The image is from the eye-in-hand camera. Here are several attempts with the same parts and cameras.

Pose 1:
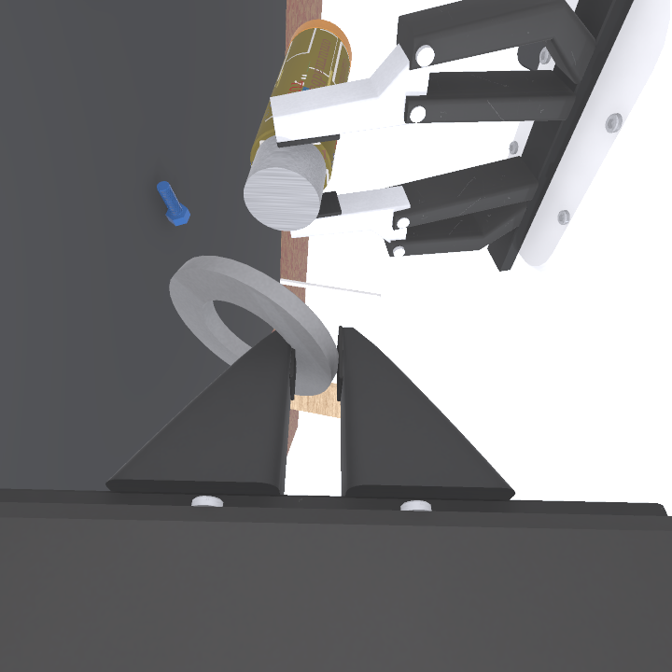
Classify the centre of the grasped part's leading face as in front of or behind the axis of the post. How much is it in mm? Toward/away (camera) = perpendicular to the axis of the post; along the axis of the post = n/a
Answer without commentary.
behind, 4.0 mm
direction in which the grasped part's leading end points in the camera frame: [0.45, -0.74, 0.50]

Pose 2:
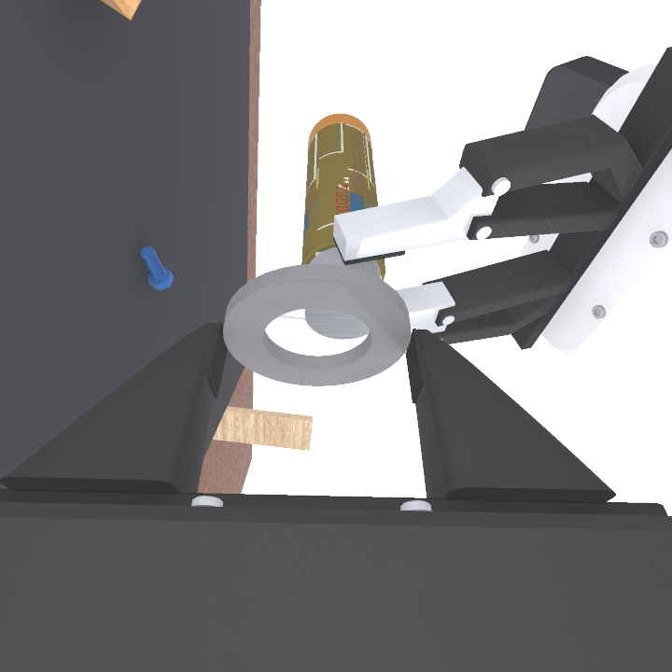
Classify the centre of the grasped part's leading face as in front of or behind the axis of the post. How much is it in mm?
in front, 10.6 mm
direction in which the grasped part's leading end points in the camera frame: [0.00, -0.82, 0.58]

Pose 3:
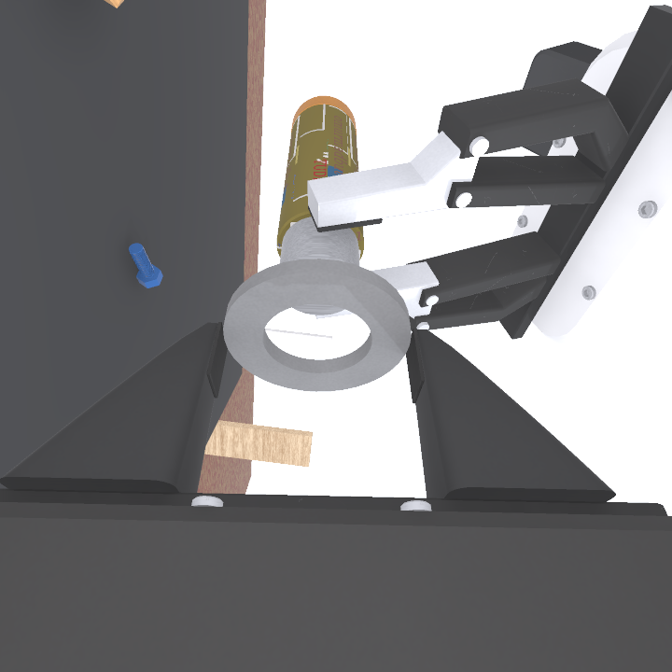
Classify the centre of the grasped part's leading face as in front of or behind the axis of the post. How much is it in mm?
0.0 mm
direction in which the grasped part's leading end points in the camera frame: [0.01, -0.77, 0.64]

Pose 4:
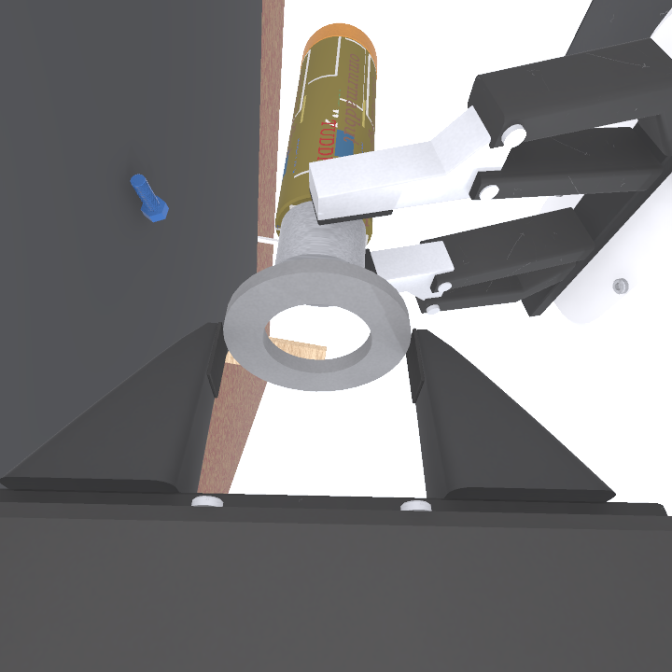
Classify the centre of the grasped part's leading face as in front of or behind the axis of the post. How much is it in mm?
behind, 6.0 mm
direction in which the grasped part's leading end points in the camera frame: [0.01, -0.77, 0.64]

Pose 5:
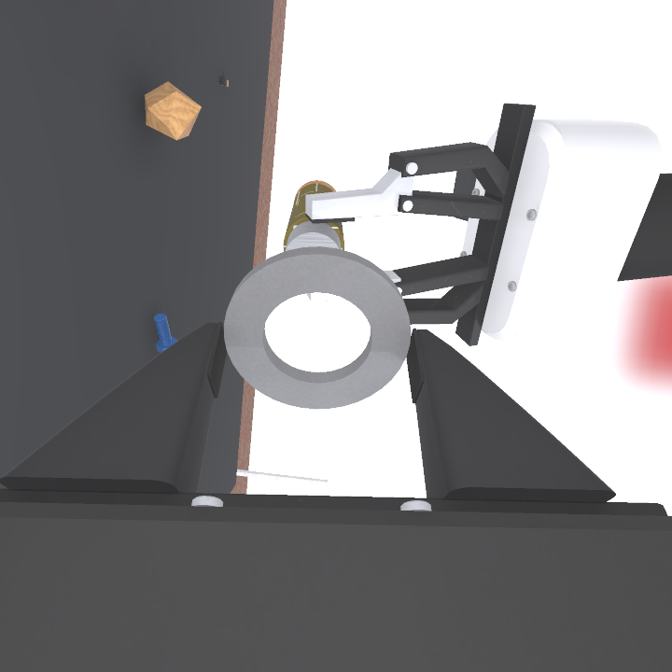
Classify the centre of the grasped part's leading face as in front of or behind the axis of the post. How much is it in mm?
in front, 6.3 mm
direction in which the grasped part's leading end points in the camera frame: [0.00, -0.56, 0.83]

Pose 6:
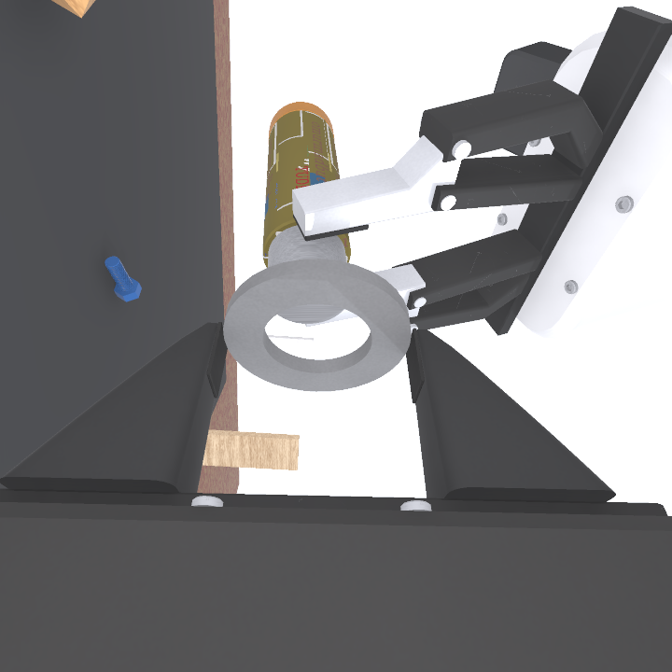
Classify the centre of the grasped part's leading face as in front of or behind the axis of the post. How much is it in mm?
in front, 0.9 mm
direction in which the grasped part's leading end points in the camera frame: [0.01, -0.77, 0.64]

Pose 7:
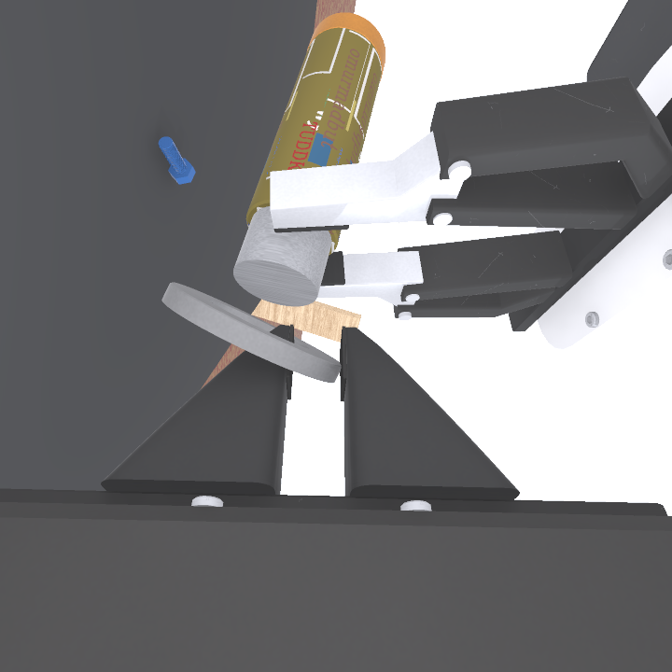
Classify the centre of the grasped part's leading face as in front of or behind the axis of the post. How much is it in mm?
in front, 2.6 mm
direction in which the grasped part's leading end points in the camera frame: [0.45, -0.90, -0.01]

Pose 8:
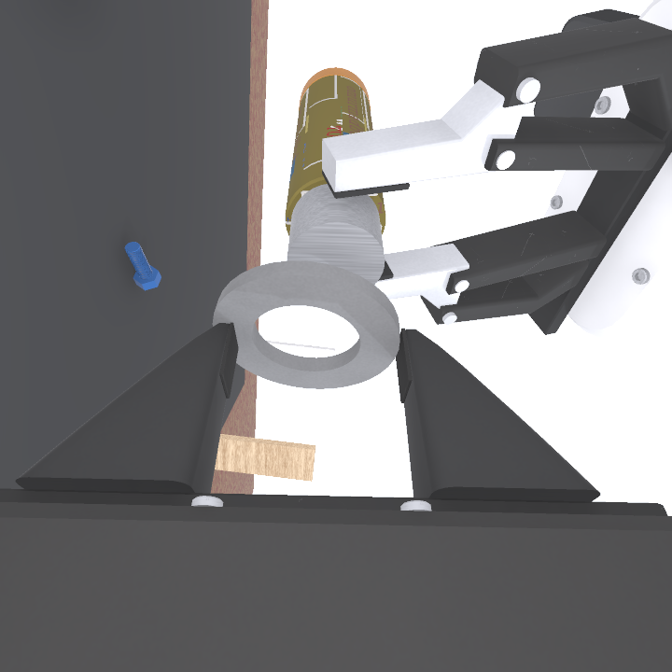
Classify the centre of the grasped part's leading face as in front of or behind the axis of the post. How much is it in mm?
behind, 16.4 mm
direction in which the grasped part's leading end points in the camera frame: [0.08, -0.79, 0.60]
